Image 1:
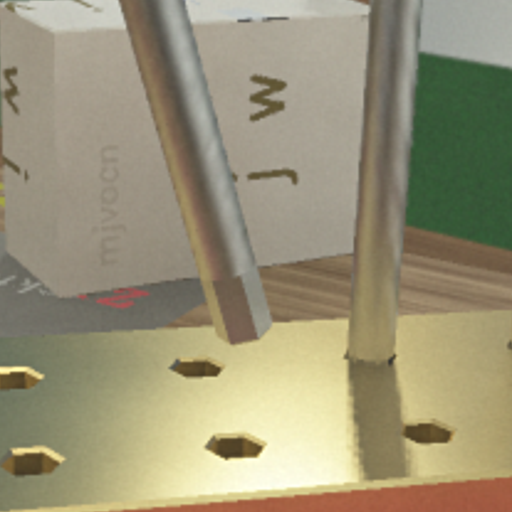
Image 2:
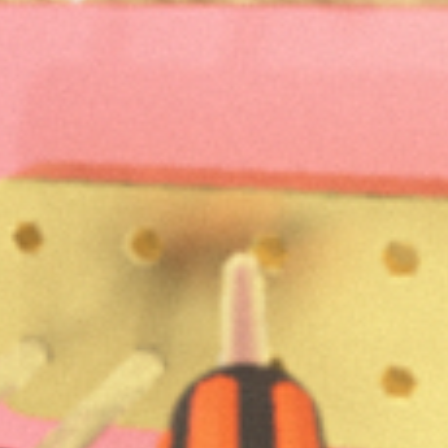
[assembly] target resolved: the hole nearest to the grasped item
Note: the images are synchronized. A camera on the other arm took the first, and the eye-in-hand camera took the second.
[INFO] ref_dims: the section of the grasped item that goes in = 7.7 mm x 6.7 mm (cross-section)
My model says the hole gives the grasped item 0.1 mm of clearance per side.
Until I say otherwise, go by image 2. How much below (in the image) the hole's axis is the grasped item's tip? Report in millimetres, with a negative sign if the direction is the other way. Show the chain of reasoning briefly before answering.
Leading end at [243, 269], hole at [268, 253]
Gap along the axis ≈ 17.5 mm
Pushed straight in, it lands at [265, 247]
Its miss has a component of 5.7 px up in the image
Scale that way ≈ 4.51 px/mm
Offset = 5.7 / 4.51 = 1.3 mm
Answer: -1.3

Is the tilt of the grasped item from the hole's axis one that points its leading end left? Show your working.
Leading end at [243, 269]
50 mm back along its center line: [244, 357]
If it were straight, that would be at [158, 352]
The difference has a component of 82.4 px right
At about 5.85 px/mm, that's 82.4 / 5.85 = 14.1 mm
Its tail end leans asin(14.1 / 50) = 16° that way, so its leading end points left
Answer: yes

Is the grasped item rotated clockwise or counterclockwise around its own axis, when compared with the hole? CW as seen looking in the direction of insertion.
clockwise

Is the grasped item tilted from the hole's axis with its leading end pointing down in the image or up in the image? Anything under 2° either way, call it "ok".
ok
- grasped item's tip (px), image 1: [245, 333]
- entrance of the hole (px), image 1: [235, 445]
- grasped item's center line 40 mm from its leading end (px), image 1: [165, 49]
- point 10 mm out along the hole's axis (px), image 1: [237, 380]
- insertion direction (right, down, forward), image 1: [-0.05, 0.91, 0.40]
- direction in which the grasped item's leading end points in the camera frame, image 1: [0.23, 0.86, 0.45]
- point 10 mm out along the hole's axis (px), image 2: [255, 266]
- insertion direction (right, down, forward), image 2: [0.27, -0.28, 0.92]
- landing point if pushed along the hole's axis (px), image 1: [241, 449]
